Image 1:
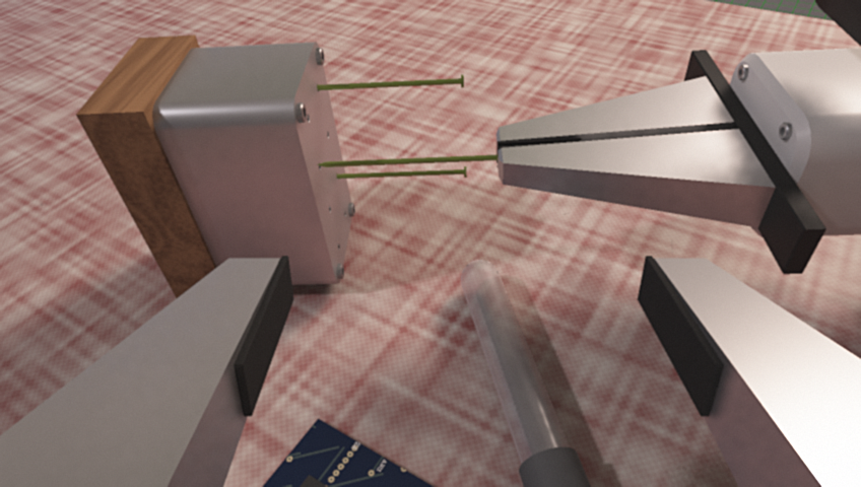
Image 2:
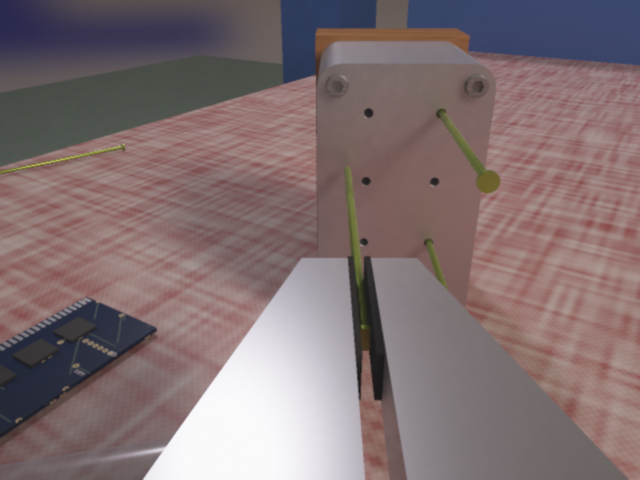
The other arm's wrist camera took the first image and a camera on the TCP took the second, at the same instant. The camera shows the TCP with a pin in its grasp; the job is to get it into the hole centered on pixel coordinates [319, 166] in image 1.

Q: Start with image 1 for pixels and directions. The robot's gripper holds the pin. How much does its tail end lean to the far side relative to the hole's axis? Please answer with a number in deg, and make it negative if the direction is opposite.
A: 1

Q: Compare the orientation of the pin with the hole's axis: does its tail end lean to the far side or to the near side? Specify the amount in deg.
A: Far side, 1°

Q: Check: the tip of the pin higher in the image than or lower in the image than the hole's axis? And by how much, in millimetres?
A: Higher, 1 mm

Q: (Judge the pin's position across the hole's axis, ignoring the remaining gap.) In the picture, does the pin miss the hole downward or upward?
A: It misses upward in the picture.

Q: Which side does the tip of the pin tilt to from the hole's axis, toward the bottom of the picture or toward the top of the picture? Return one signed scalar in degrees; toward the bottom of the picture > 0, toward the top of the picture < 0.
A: 0

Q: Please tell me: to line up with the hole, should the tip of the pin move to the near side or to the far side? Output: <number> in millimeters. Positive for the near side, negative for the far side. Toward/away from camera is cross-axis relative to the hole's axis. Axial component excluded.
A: -7
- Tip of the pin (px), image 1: (317, 164)
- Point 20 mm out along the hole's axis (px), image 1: (376, 164)
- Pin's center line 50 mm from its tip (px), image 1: (465, 158)
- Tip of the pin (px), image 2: (346, 166)
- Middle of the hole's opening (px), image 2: (366, 181)
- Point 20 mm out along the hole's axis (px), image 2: (370, 210)
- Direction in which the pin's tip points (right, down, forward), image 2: [0.00, -0.47, 0.88]
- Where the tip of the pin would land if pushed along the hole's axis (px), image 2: (346, 165)
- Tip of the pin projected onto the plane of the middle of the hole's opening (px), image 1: (314, 165)

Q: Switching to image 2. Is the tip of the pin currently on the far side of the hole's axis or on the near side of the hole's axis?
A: Near side
